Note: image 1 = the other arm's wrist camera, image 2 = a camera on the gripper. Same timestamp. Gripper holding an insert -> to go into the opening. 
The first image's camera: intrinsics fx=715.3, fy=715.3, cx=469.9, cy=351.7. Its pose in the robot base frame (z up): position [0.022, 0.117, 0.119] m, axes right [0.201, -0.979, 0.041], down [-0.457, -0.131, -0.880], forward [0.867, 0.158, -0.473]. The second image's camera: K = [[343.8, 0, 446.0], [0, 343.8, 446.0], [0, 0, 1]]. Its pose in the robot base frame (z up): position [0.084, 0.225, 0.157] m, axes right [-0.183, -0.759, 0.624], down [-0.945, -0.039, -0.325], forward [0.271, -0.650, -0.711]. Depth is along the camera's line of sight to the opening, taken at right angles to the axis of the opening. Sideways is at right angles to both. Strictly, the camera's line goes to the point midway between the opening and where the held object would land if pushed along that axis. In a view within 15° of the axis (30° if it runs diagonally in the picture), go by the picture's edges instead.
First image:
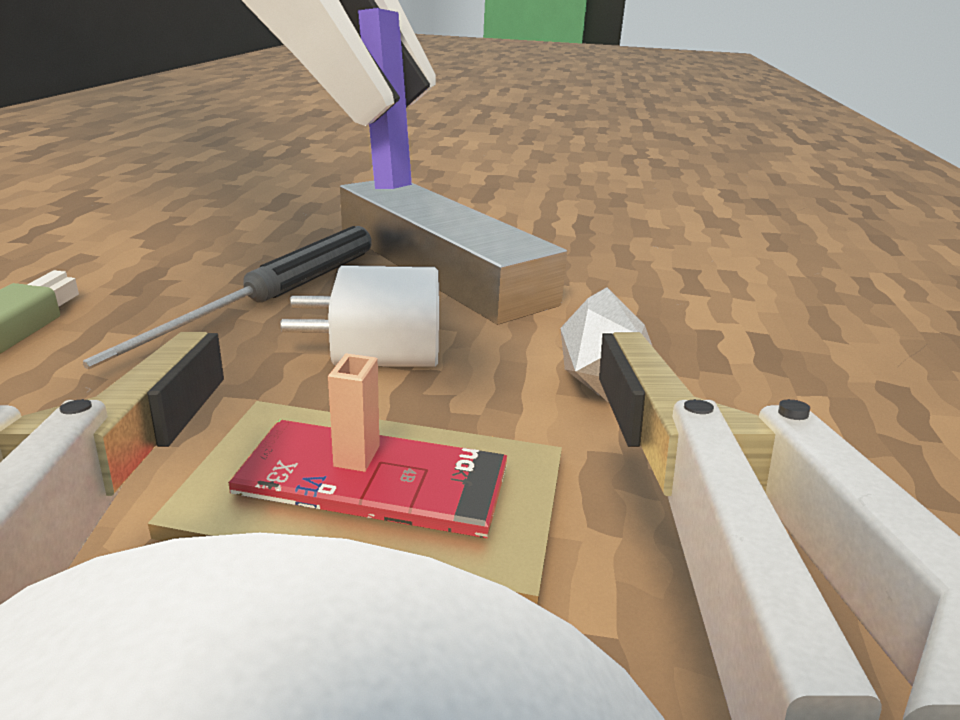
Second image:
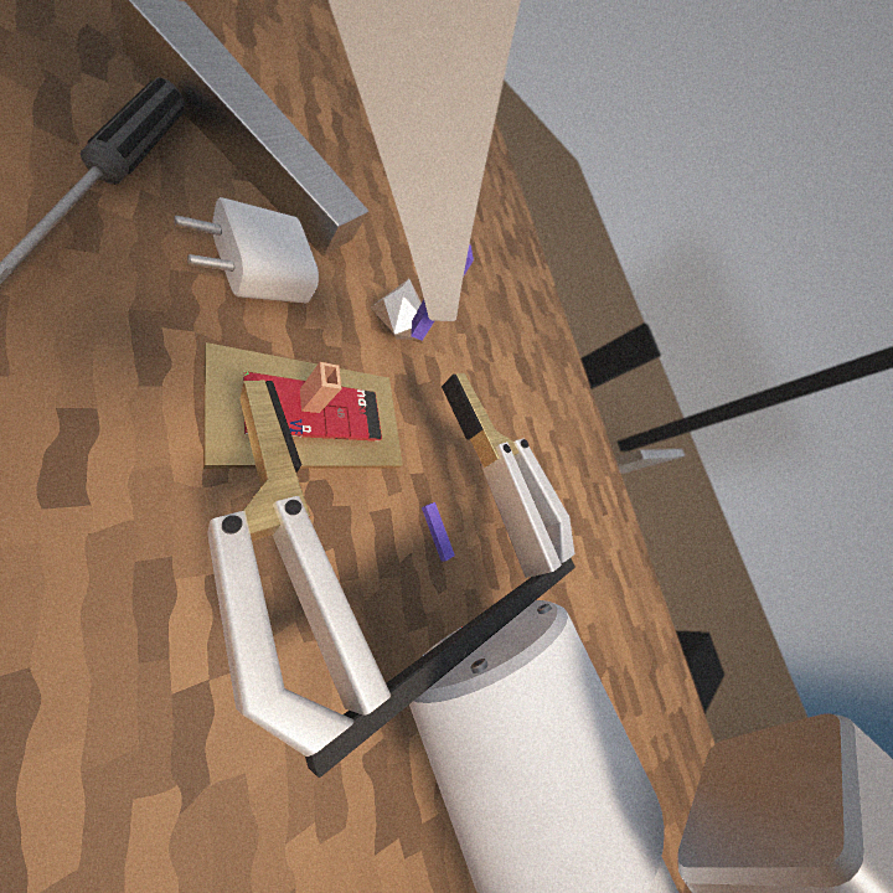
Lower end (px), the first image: x=393, y=186
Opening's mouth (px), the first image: x=353, y=365
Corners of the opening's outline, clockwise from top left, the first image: x=349, y=356, x=369, y=359, x=357, y=375, x=336, y=372
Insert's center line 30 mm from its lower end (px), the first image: x=379, y=19
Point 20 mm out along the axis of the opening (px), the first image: x=350, y=286
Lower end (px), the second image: x=416, y=331
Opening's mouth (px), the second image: x=331, y=374
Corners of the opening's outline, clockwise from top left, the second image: x=324, y=365, x=336, y=367, x=337, y=384, x=325, y=382
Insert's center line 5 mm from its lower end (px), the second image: x=423, y=320
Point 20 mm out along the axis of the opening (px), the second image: x=351, y=349
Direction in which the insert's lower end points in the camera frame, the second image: [-0.49, 0.46, 0.74]
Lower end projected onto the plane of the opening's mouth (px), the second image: x=358, y=389
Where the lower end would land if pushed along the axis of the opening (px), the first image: x=395, y=382

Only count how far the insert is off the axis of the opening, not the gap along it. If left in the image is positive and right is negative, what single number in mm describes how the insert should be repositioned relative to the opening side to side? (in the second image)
+11.9 mm

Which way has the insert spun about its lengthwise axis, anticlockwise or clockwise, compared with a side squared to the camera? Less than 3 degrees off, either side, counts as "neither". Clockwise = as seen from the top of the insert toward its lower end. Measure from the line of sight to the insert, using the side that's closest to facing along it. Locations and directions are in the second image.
Anticlockwise

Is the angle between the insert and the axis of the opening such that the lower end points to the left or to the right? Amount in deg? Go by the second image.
Right, 11 degrees

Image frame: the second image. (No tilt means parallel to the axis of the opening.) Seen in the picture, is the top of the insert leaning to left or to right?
left

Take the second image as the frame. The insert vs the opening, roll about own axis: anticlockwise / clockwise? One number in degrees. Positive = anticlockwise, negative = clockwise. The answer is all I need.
-13

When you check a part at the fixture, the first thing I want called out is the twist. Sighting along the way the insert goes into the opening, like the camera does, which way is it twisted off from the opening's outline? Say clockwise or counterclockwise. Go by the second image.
clockwise

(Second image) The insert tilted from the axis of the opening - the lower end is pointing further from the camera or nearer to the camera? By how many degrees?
Nearer, 2 degrees

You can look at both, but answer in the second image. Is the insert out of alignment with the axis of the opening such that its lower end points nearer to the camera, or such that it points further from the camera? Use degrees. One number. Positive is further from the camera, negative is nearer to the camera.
-2

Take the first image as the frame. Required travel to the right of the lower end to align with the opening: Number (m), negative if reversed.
-0.0095

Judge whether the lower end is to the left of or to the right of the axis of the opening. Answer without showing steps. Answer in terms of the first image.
Right
